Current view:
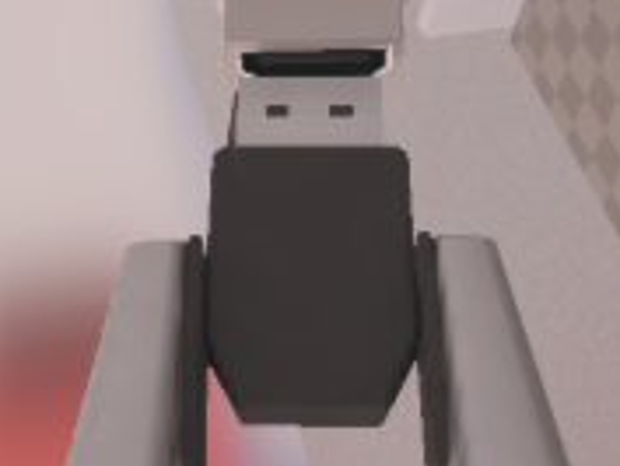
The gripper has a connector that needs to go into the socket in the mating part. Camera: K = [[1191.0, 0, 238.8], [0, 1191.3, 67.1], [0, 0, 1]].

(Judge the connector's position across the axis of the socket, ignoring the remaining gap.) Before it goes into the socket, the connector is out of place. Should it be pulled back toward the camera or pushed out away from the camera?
Pulled back

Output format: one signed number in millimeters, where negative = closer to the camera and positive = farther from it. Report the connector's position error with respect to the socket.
1.7

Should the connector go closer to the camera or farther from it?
Closer
